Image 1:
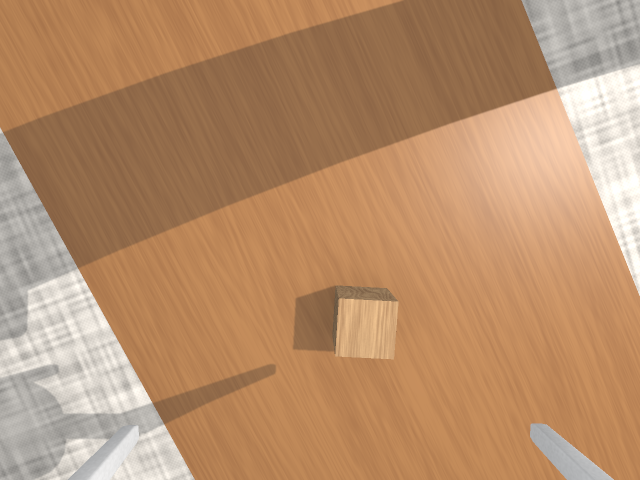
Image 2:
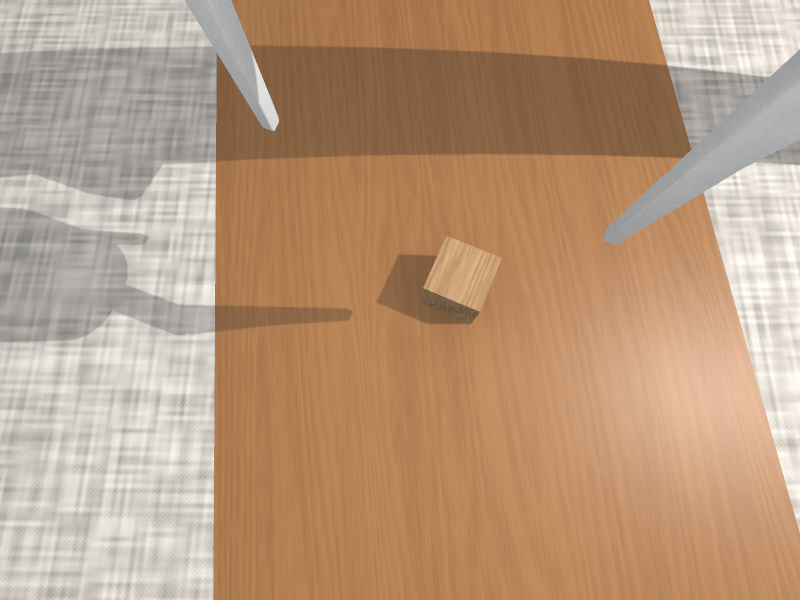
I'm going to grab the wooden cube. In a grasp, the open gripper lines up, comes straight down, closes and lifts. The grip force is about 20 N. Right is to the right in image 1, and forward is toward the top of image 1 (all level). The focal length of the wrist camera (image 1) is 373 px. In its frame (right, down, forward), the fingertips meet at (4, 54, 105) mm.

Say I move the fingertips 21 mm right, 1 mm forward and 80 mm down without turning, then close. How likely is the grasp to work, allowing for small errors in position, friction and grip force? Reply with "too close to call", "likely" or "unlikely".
unlikely

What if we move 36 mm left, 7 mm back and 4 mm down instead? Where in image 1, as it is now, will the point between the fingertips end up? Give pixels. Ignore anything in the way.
(210, 447)

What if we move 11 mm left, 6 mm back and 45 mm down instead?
(303, 376)
